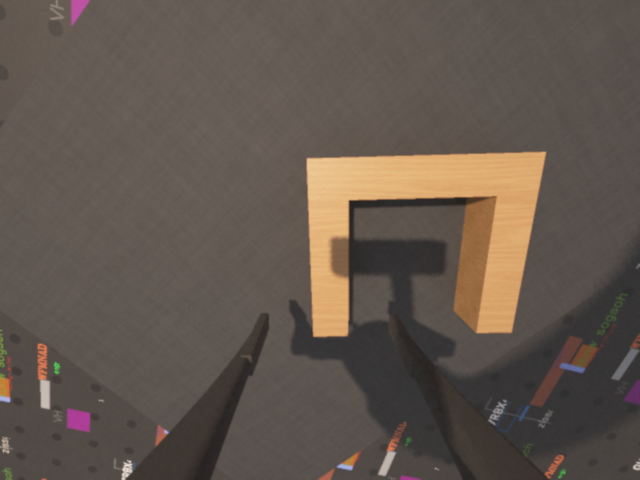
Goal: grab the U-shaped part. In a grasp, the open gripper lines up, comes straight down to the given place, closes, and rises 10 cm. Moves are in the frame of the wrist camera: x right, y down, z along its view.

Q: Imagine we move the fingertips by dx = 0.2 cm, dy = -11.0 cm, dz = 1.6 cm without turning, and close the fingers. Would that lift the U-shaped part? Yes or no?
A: No

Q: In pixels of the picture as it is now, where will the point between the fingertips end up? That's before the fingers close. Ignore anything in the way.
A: (330, 160)

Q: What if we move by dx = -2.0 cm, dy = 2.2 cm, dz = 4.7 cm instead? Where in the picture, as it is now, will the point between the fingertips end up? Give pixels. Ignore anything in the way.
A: (302, 327)

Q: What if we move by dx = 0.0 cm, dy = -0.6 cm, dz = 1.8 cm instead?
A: (327, 305)
